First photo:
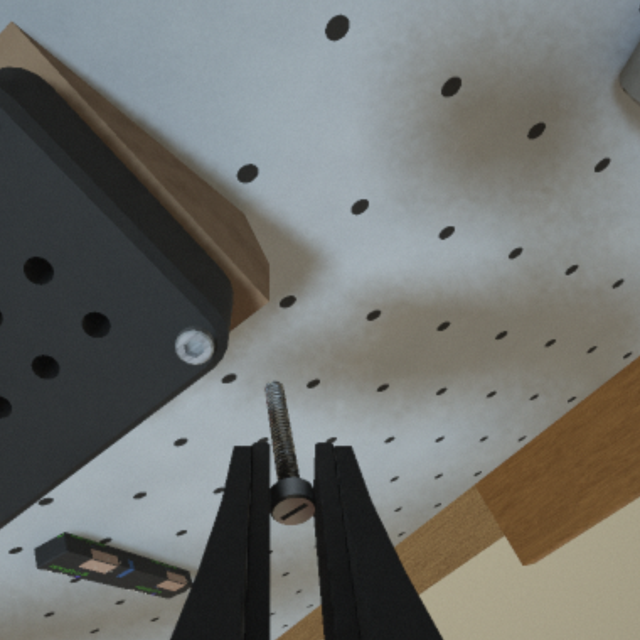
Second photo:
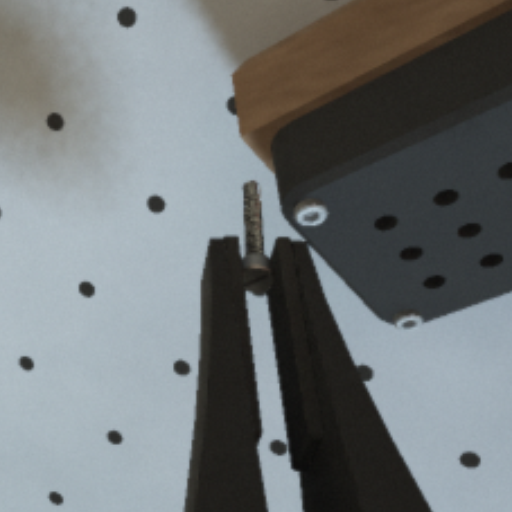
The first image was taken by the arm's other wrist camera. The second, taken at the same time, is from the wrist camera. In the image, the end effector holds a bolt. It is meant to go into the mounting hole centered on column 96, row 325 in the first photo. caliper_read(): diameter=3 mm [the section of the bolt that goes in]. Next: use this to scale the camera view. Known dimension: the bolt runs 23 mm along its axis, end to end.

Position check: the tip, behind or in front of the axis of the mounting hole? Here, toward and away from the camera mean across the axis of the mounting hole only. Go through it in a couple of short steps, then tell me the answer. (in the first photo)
The first photo: tip at [274, 387], mounting hole at [96, 325]
The second photo: tip at [251, 187], mounting hole at [386, 223]
Let g be the gap along the axis, d the offset away from the first photo's camera, and s the offset to the right in the first photo
s ≈ 27.5 mm
In the first photo it looks -3.6 mm out along the axis: 0.5 g + 0.83 d - 0.24 s = -3.6
In the second photo it looks -11.3 mm out along the axis: 0.78 g - 0.48 d - 0.4 s = -11.3
Solving: g = 1.3 mm, d = 2.8 mm
Answer: Behind
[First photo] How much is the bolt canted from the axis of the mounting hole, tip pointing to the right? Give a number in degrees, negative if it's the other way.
-8
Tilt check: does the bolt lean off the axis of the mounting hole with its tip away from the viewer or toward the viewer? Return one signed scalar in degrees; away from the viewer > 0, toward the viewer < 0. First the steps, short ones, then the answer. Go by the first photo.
Tip at [274, 387]
20 mm back along its center line: [290, 492]
If it were straight, that would be at [275, 474]
The difference has a component of 16.2 px away from the viewer
At about 6.55 px/mm, that's 16.2 / 6.55 = 2.5 mm
Its rear end leans asin(2.5 / 20) = 7° that way, so its tip points toward the viewer
Answer: -7
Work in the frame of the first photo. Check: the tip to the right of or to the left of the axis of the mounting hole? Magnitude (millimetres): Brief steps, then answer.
Tip at [274, 387], mounting hole at [96, 325]
Gap along the axis ≈ 1.4 mm
Pushed straight in, it lands at [274, 382]
Its miss has a component of 186.3 px to the right
Scale that way ≈ 6.76 px/mm
Offset = 186.3 / 6.76 = 27.6 mm
Answer: Right, 27.6 mm
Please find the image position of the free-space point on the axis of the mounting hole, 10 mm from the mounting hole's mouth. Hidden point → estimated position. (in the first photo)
[77, 358]
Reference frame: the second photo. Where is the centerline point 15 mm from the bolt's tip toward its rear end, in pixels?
[254, 245]
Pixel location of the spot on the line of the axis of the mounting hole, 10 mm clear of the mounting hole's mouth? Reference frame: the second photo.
[398, 267]
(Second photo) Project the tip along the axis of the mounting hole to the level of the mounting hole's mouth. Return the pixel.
[250, 181]
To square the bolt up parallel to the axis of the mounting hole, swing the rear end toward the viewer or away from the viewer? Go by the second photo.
Away
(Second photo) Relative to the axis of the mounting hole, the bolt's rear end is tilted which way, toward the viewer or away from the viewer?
Toward
